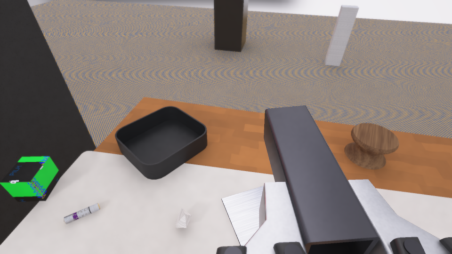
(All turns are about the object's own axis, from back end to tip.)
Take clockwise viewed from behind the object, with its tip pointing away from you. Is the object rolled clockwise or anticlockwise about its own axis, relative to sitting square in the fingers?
anticlockwise
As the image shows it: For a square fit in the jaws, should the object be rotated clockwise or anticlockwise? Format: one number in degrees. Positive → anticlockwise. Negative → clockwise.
-5
